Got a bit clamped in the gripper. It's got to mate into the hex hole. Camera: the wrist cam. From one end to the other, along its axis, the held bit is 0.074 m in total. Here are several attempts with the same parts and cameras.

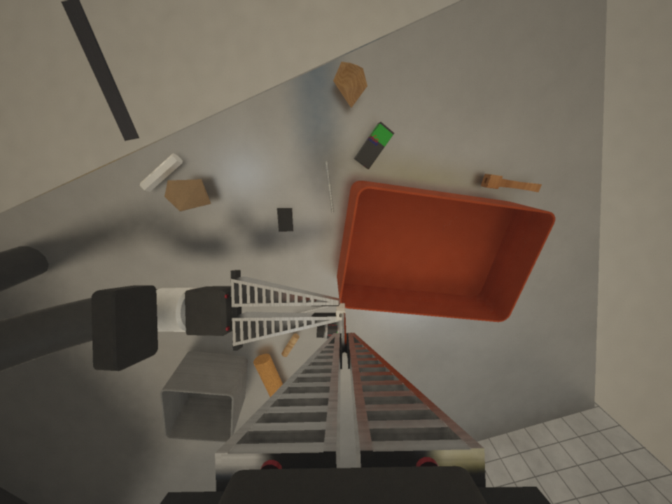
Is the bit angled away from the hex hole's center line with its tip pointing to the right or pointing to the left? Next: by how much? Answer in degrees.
0 degrees

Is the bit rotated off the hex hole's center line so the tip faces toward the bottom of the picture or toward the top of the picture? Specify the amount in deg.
up, 6 degrees

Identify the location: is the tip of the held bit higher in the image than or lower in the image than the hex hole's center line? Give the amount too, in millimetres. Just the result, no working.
higher, 1 mm
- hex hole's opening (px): (340, 315)

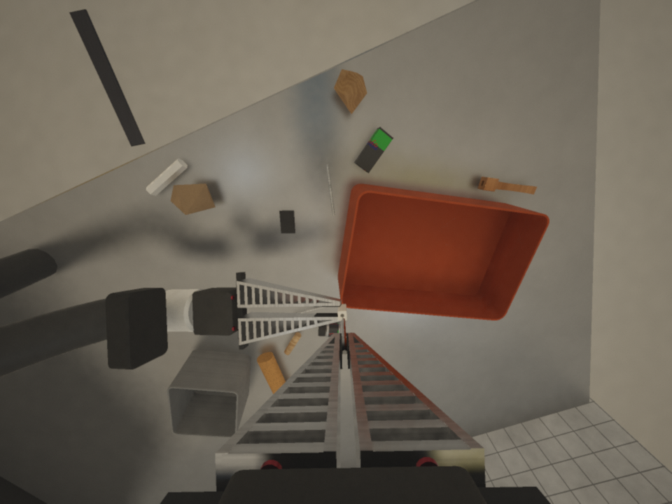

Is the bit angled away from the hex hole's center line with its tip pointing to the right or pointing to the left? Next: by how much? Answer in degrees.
0 degrees

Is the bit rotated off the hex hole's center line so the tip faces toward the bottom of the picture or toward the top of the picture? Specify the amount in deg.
0 degrees

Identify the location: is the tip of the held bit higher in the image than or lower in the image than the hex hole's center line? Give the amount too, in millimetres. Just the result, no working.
lower, 1 mm
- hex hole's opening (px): (342, 315)

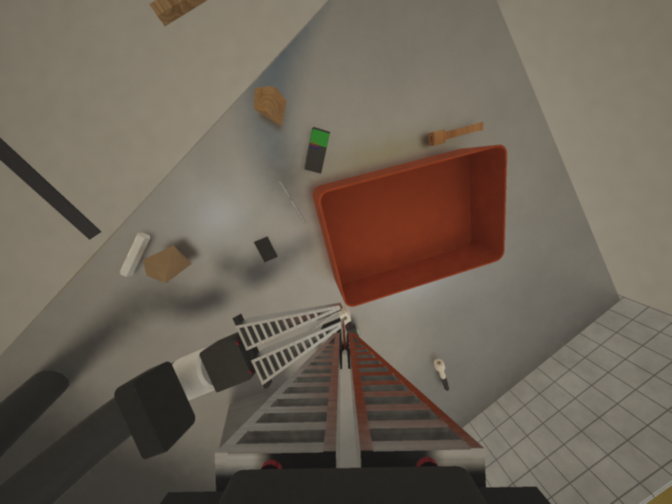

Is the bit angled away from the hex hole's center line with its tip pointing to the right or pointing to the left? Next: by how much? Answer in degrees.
left, 1 degree

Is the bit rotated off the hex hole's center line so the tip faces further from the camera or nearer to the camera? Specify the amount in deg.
0 degrees

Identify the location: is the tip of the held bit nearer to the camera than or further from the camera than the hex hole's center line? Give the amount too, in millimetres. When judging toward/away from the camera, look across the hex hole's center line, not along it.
nearer, 1 mm
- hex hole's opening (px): (345, 318)

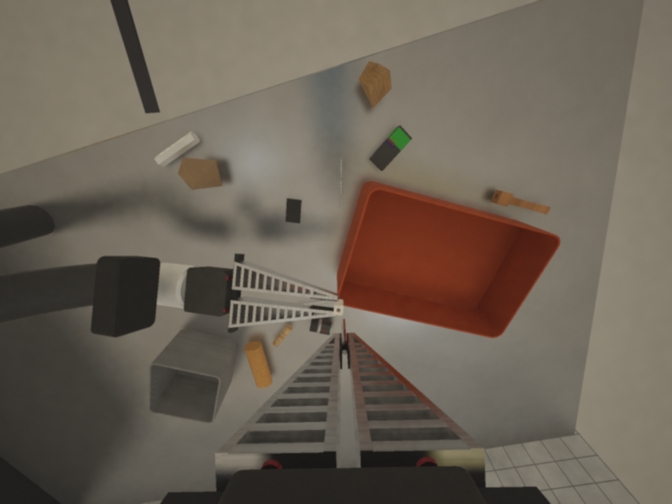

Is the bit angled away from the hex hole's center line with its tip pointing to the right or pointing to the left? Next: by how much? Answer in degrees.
0 degrees

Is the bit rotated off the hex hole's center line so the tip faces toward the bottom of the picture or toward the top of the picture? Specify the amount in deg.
0 degrees

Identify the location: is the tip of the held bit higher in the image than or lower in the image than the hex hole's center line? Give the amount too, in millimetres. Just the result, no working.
lower, 8 mm
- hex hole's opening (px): (338, 310)
